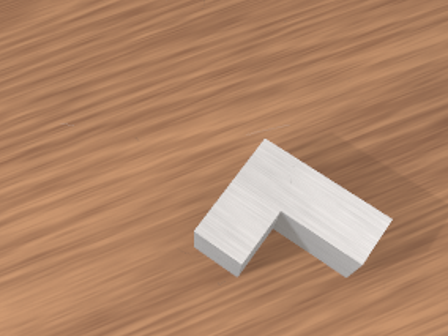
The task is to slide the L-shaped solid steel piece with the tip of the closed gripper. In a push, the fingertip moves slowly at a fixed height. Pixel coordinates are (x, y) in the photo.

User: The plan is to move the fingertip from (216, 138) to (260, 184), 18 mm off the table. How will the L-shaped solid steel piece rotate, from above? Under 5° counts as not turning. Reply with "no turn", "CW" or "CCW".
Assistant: no turn
